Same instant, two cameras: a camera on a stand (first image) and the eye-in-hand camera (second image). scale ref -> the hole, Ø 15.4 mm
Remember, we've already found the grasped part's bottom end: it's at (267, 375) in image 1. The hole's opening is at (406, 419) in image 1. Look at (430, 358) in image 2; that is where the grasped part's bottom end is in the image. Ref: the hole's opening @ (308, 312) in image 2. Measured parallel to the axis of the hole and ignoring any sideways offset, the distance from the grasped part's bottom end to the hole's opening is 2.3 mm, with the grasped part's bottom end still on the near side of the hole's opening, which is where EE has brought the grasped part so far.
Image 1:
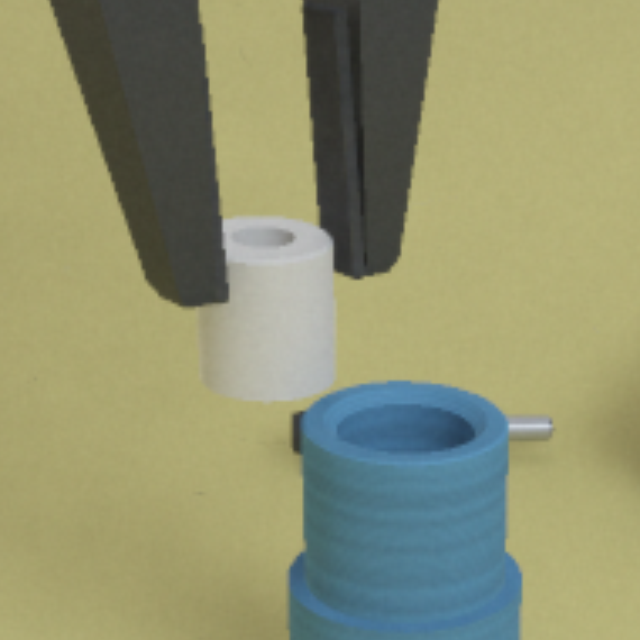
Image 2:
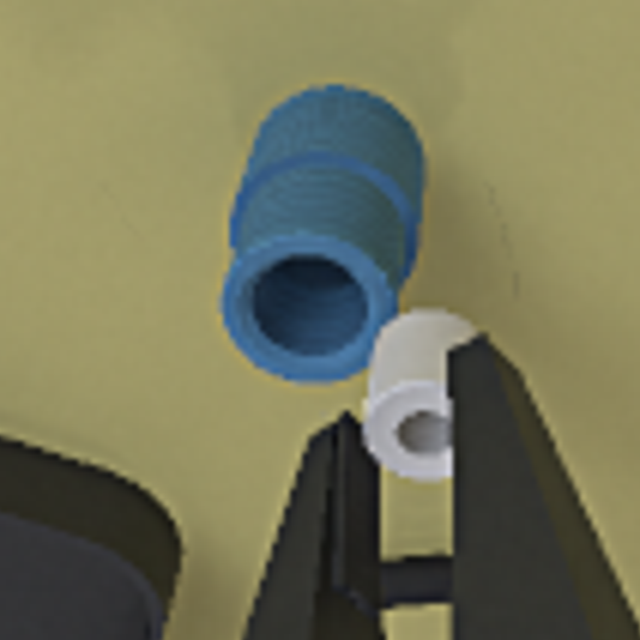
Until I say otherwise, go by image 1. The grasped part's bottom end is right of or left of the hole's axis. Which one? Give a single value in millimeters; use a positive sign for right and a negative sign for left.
-15

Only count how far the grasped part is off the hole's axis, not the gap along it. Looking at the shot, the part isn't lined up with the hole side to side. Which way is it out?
Left

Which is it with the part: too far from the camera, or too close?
Too far from the camera, 7 mm.

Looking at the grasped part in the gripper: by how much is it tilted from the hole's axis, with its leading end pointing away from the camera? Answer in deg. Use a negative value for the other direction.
0

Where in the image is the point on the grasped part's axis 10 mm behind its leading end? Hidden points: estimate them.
(265, 292)

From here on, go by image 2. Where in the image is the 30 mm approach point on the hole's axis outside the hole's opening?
(280, 453)

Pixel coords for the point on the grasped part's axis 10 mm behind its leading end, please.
(427, 403)

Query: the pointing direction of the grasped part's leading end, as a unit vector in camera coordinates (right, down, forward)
[0.10, -0.59, 0.80]

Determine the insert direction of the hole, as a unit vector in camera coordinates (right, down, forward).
[0.10, -0.59, 0.80]

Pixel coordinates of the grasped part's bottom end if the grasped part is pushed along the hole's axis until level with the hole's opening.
(430, 349)

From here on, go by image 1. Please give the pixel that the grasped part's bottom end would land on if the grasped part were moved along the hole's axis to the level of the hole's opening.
(268, 393)

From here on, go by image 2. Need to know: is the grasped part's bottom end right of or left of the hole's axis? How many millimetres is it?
16 mm right
